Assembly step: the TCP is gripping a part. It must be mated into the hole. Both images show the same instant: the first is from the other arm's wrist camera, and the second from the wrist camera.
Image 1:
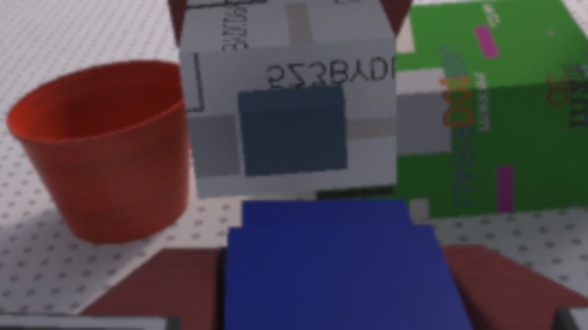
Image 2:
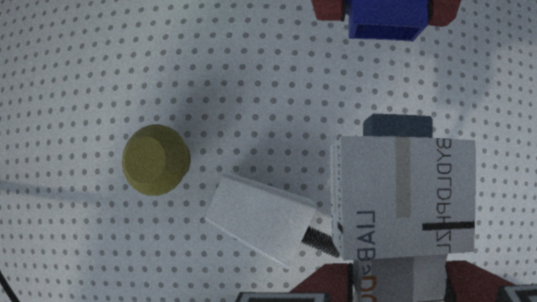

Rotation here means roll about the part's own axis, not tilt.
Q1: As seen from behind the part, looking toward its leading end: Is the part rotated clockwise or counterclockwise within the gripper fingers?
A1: Clockwise
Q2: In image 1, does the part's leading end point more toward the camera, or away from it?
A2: Toward
